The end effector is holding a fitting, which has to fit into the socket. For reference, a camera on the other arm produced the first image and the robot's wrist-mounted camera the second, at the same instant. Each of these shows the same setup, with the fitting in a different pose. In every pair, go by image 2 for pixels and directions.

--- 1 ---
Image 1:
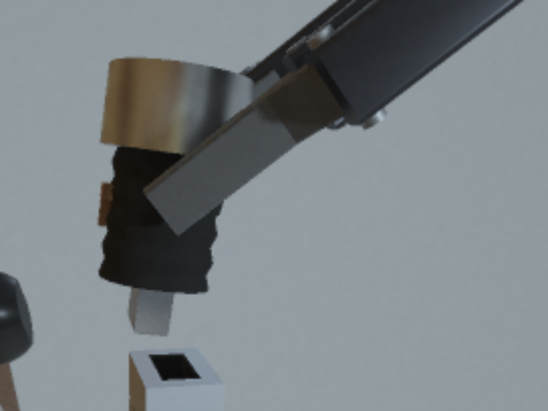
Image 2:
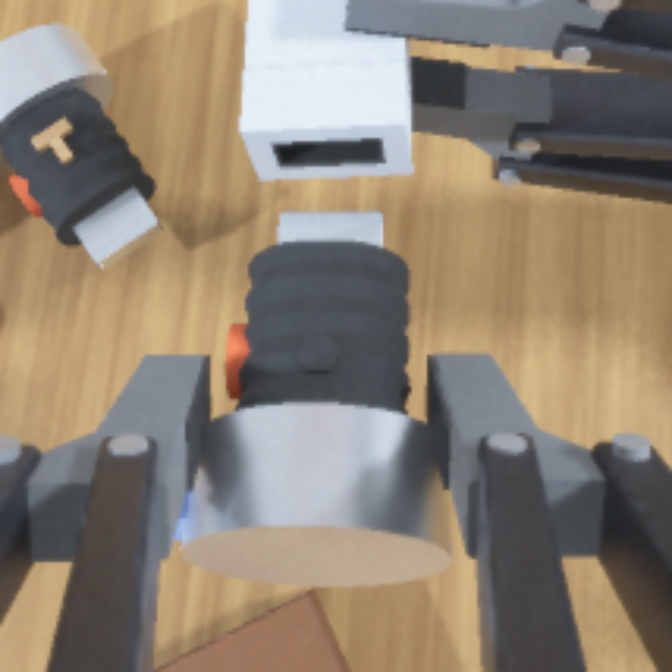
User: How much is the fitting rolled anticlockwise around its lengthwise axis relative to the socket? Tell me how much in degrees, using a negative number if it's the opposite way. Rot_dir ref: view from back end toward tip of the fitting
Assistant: -3
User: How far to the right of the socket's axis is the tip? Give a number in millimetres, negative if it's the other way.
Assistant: +0.8
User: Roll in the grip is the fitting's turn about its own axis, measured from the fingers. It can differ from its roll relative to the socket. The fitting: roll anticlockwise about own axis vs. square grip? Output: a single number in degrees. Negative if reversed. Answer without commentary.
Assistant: +4
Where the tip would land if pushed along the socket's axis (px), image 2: [333, 171]
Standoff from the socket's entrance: 10.2 mm

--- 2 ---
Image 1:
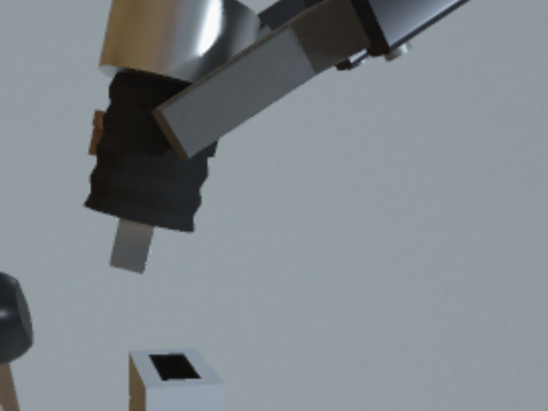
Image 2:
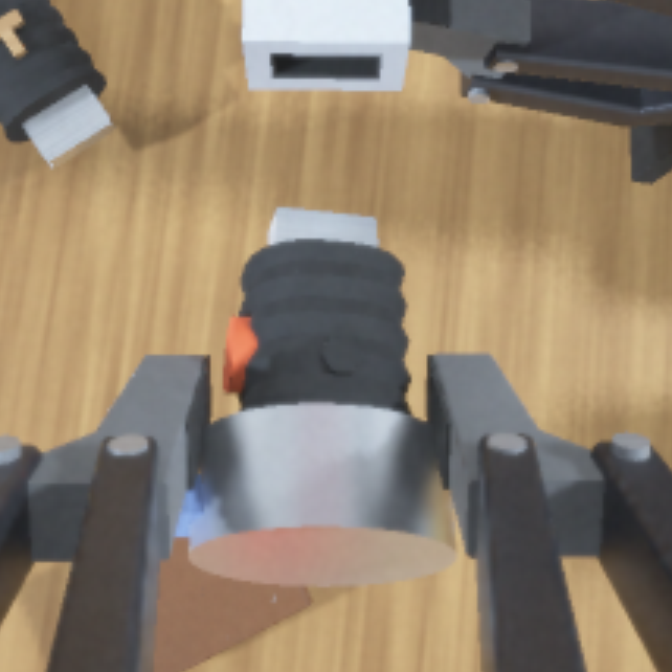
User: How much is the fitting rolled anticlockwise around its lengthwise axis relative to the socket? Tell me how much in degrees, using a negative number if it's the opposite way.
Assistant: -12
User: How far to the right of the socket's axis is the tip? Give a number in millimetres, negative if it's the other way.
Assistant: -0.6
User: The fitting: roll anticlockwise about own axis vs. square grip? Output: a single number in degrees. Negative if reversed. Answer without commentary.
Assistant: -12
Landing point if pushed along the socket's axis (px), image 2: [322, 94]
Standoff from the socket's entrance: 24.5 mm

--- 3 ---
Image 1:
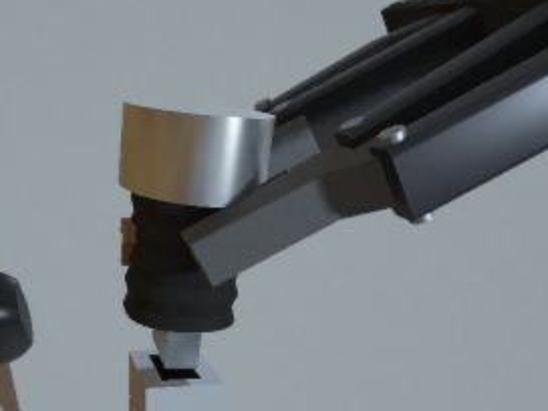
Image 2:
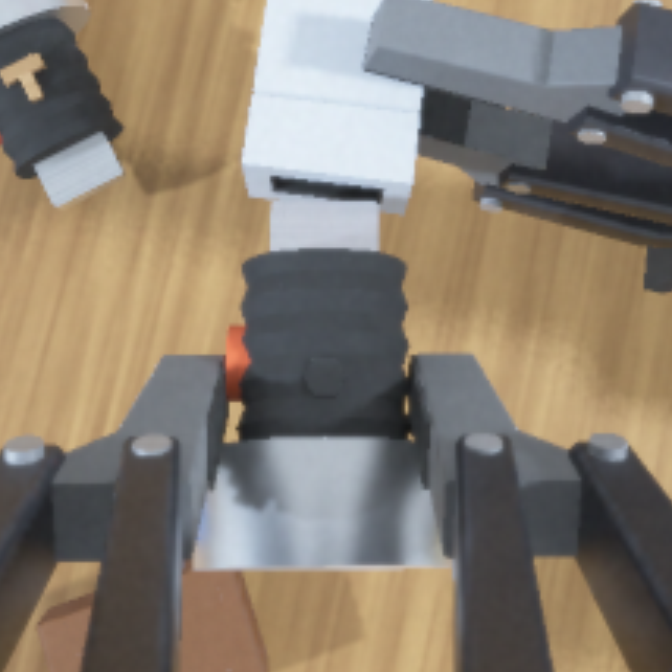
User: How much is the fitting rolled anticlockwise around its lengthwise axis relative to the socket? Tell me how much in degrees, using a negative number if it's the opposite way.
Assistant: 0
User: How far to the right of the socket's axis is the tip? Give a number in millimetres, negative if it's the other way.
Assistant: 0.0
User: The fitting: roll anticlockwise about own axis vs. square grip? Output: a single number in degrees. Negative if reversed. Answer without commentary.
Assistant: 0
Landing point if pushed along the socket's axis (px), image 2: [326, 190]
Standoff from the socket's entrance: 3.2 mm

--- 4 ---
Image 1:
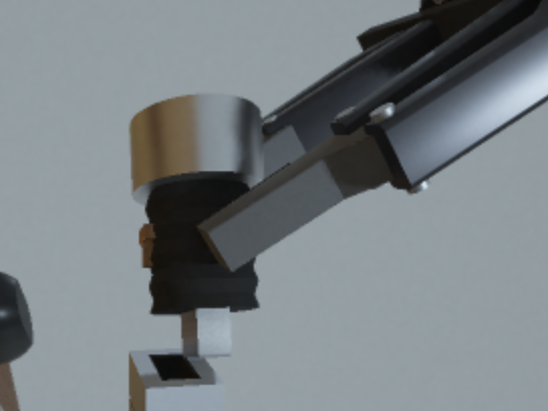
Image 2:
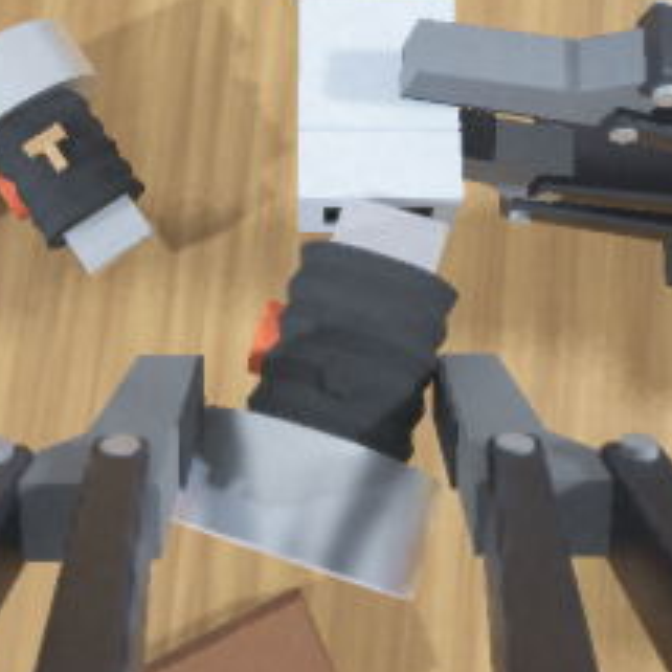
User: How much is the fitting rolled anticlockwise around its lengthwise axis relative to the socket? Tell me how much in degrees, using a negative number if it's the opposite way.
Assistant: 0
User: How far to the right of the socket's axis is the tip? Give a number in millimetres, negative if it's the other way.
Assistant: +3.2
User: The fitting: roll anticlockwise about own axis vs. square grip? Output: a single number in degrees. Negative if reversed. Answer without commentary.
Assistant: 0
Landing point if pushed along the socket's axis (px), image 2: [396, 201]
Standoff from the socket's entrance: 2.7 mm

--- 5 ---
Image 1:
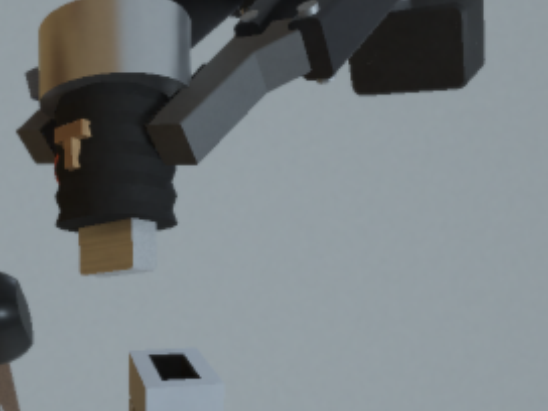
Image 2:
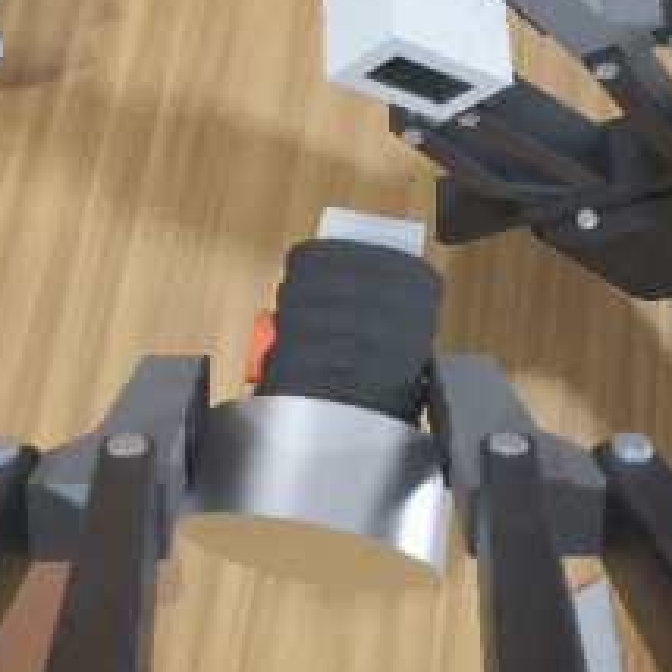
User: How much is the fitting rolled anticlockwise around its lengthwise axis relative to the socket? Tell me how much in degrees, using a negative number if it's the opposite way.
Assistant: +37
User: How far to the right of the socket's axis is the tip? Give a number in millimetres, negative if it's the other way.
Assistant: -9.3
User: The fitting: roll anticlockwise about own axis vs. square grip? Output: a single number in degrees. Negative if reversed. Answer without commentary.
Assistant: -1
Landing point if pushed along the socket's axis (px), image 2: [368, 108]
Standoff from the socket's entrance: 22.6 mm
